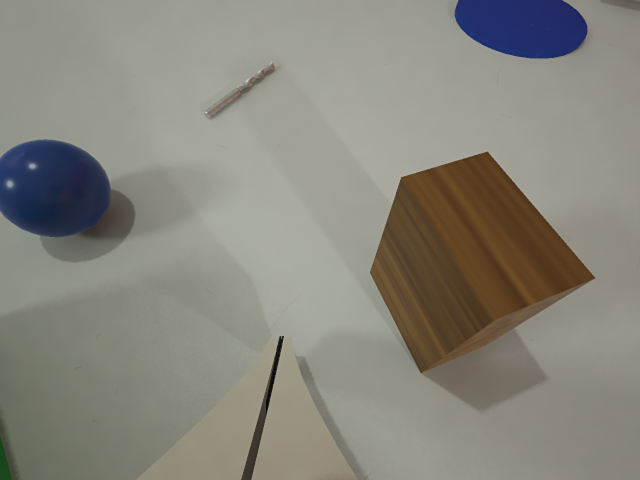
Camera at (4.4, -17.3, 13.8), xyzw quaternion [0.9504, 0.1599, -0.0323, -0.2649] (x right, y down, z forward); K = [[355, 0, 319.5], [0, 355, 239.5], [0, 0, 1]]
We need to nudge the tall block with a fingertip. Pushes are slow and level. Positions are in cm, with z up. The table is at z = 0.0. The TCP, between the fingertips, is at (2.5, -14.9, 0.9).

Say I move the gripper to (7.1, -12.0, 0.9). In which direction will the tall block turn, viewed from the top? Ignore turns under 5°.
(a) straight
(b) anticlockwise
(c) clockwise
b
